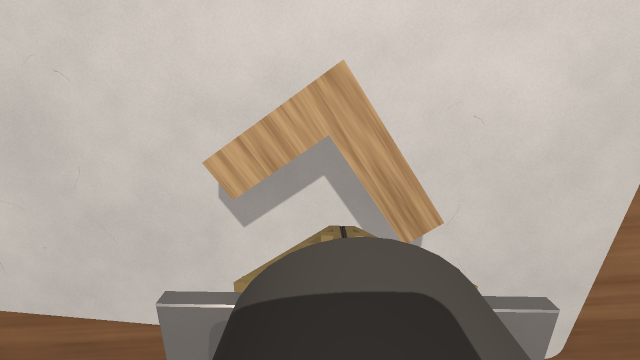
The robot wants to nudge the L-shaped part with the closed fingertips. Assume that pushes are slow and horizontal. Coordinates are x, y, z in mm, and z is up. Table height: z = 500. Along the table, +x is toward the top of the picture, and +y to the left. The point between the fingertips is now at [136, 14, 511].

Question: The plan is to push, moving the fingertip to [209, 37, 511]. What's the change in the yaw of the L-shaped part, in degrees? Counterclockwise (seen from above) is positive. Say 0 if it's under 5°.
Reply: -35

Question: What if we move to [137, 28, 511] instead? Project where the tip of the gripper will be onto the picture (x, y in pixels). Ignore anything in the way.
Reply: [310, 229]

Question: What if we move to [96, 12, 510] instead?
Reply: [343, 300]

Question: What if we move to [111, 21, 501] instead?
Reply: [325, 265]
